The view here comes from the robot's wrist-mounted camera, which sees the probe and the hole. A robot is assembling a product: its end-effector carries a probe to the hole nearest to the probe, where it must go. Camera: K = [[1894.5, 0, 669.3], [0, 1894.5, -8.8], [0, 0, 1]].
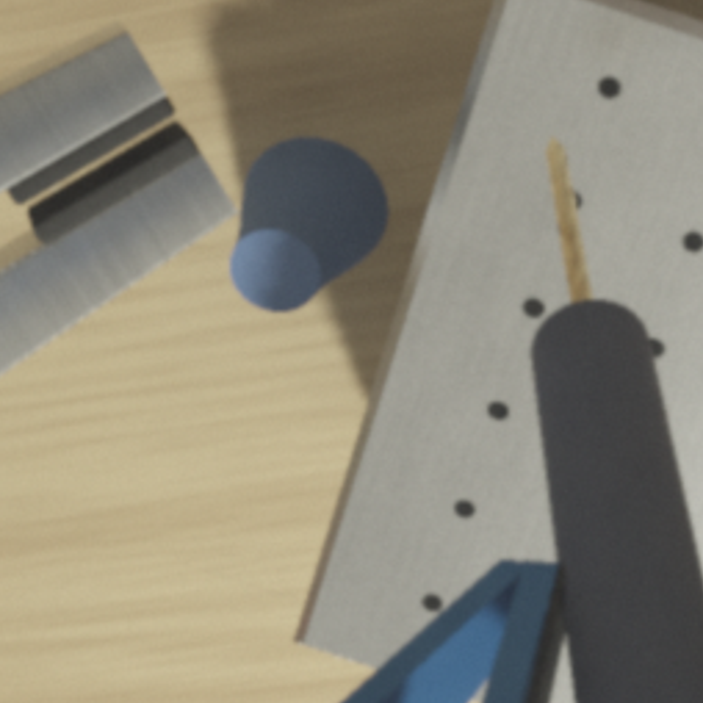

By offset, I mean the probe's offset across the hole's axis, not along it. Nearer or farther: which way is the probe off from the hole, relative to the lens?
Farther
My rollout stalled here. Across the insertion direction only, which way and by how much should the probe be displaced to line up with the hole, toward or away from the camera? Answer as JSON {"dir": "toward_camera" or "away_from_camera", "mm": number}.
{"dir": "toward_camera", "mm": 2}
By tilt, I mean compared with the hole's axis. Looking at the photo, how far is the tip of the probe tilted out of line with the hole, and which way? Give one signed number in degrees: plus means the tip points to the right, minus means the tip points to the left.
-14°
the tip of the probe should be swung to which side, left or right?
right
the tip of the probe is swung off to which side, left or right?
left
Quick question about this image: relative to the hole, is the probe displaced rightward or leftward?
It's displaced leftward.
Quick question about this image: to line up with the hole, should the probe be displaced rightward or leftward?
It should be displaced rightward.
